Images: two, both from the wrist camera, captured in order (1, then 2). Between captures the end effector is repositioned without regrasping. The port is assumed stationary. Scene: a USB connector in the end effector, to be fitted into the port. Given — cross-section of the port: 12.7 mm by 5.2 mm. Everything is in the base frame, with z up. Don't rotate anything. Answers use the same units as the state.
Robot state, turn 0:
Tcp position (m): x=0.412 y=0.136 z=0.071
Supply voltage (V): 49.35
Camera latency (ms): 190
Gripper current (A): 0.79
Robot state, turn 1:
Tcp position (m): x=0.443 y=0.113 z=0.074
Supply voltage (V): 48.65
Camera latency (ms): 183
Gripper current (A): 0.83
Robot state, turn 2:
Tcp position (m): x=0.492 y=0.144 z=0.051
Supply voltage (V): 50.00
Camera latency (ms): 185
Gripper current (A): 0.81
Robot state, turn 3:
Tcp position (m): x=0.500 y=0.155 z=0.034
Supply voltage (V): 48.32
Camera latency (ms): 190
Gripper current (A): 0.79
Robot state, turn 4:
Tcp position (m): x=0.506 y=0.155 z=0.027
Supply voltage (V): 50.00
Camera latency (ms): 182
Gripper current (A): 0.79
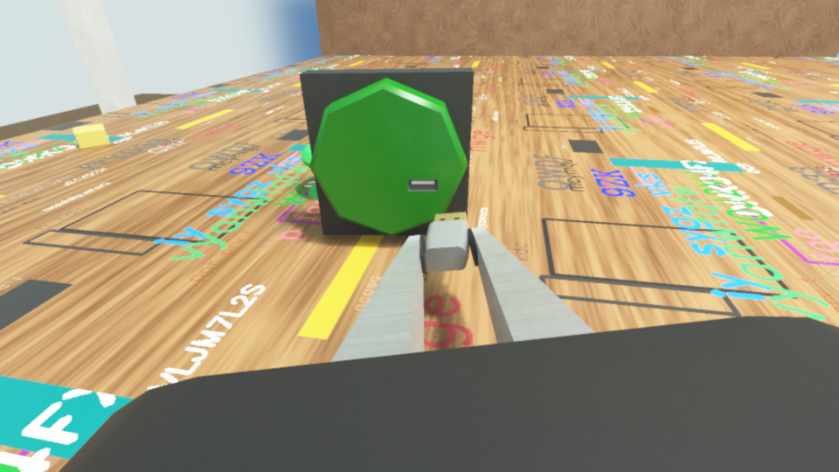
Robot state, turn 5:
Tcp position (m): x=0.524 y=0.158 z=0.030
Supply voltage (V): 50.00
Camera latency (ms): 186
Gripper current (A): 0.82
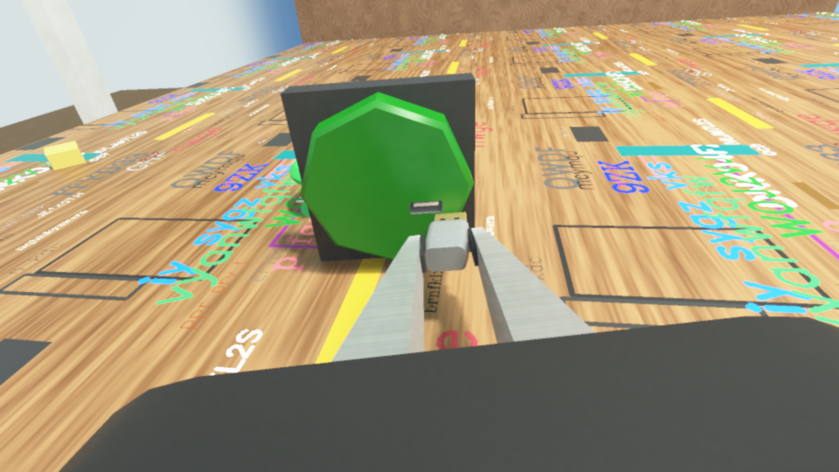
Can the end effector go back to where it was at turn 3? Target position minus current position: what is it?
x=-0.024 y=-0.003 z=0.004
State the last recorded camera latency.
186 ms
